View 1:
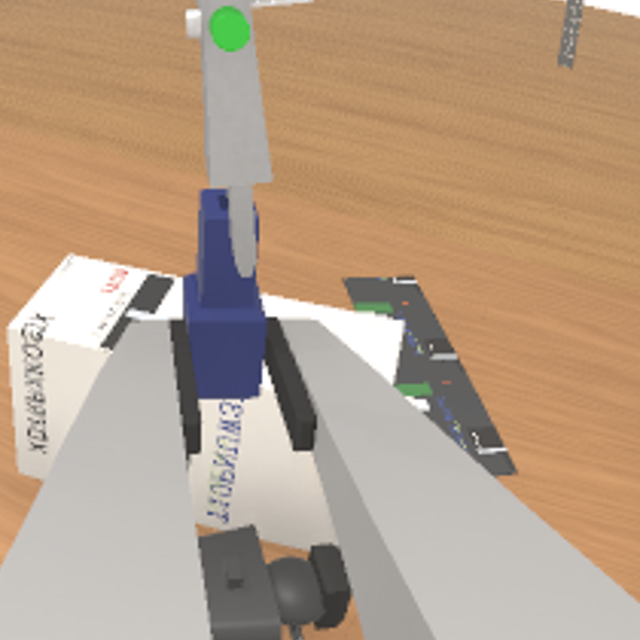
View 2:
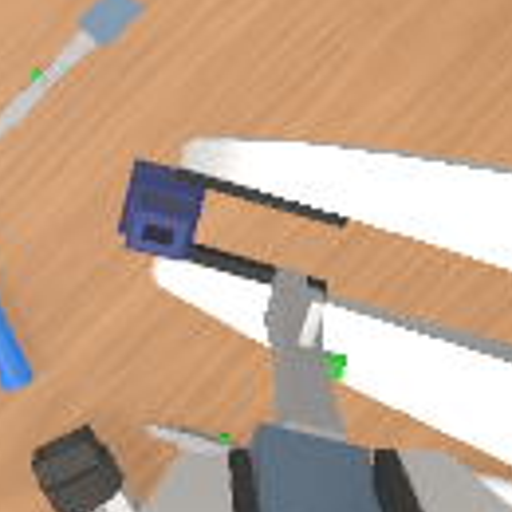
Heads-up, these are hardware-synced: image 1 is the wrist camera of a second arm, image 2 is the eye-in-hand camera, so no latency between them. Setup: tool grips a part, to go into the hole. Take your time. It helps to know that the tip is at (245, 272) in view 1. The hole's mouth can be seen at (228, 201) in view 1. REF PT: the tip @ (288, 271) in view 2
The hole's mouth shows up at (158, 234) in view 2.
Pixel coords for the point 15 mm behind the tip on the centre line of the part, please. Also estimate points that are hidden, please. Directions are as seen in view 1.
(234, 127)
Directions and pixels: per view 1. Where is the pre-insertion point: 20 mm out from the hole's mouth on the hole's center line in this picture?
(235, 31)
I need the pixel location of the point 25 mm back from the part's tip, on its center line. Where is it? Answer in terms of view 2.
(298, 356)
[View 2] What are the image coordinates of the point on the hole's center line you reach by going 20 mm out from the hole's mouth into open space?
(152, 278)
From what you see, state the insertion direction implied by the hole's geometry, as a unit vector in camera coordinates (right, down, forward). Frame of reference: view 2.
[0.03, -0.29, 0.96]
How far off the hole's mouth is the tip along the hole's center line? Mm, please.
0.6 mm
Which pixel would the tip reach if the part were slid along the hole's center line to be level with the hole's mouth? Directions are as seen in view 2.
(288, 269)
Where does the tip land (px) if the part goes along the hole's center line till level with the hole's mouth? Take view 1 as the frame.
(244, 278)
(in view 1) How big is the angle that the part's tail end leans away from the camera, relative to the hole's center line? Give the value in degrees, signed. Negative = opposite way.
-1
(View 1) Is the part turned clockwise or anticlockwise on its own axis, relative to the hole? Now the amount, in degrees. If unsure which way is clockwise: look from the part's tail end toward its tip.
Hard to tell from this view: somewhere between 19 degrees clockwise and 13 degrees anticlockwise. A closer look or another angle would help.
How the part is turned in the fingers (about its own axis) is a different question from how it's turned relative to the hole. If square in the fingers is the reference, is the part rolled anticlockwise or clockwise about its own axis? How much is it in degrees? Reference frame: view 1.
Can't tell exactly from this view: somewhere between 34 degrees clockwise and 2 degrees clockwise. A closer look or another angle would help.
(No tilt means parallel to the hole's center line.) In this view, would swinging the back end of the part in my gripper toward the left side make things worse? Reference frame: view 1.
Yes
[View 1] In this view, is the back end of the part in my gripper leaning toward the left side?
Yes
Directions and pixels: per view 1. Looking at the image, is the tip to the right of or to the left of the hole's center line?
right
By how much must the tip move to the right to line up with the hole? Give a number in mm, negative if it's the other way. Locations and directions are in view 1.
-2.1
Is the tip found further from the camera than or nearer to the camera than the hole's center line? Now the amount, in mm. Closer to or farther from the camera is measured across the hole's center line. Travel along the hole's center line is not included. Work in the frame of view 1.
nearer, 18.1 mm
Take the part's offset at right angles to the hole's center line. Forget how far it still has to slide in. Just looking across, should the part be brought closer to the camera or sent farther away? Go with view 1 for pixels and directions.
farther away
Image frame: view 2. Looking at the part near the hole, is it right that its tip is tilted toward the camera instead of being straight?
Yes
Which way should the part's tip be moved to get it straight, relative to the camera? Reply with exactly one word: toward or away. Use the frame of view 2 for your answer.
away
